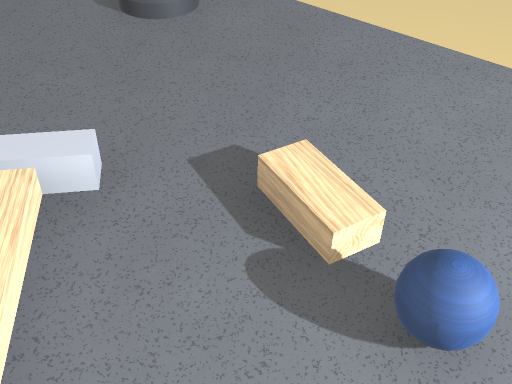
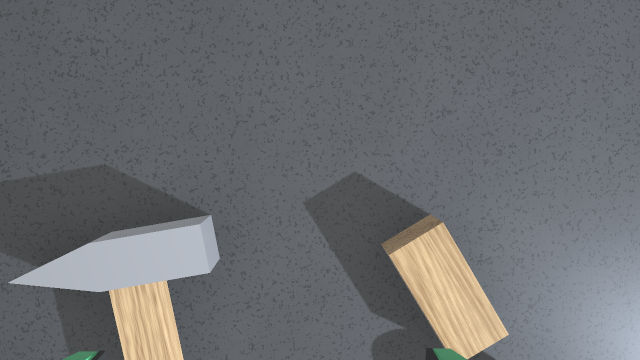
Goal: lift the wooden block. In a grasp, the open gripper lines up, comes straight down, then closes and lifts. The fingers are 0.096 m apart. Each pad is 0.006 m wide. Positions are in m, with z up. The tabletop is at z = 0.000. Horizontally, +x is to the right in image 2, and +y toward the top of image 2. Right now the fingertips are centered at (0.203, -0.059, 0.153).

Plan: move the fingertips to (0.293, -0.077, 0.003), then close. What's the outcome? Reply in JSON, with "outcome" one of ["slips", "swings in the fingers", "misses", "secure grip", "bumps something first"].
{"outcome": "secure grip"}

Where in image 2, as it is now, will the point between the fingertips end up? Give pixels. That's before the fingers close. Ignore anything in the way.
(422, 262)

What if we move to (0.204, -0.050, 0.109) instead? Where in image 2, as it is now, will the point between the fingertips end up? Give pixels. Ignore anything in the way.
(280, 278)

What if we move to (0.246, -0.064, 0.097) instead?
(378, 297)
